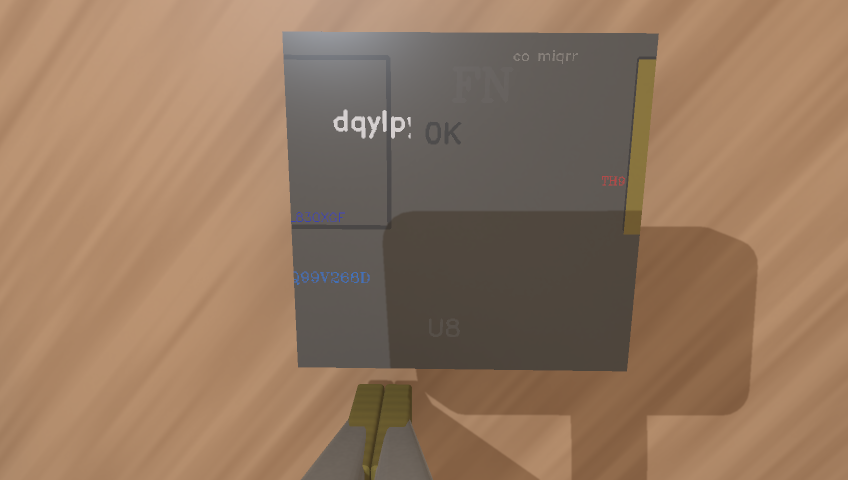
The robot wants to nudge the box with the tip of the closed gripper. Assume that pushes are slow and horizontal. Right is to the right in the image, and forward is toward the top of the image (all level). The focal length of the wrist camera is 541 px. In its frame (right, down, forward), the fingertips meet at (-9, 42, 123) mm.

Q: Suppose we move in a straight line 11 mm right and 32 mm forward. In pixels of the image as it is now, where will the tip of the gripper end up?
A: (432, 286)

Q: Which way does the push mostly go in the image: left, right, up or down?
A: up

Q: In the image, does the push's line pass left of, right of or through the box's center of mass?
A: Through it

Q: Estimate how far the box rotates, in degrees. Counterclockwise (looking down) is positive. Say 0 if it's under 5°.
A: 0
